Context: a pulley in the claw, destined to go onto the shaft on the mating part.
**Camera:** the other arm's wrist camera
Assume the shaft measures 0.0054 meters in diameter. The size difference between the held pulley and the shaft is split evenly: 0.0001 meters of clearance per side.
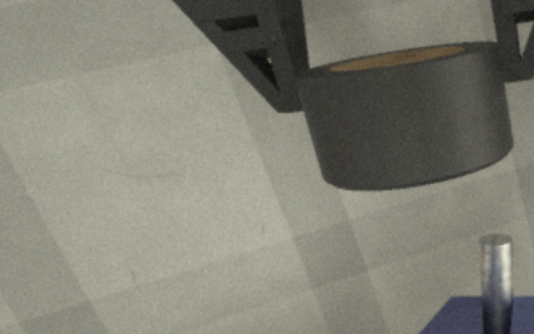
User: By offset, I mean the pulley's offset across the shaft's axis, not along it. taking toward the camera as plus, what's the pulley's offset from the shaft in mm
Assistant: -2.8 mm

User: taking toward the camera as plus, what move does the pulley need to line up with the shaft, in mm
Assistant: +2.8 mm

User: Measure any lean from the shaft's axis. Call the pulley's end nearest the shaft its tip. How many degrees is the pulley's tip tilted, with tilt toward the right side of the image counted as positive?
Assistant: 7.2°

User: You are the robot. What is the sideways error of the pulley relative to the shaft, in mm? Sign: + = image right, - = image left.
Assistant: -10.9 mm

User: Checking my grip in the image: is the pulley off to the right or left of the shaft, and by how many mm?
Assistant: Left, 10.9 mm
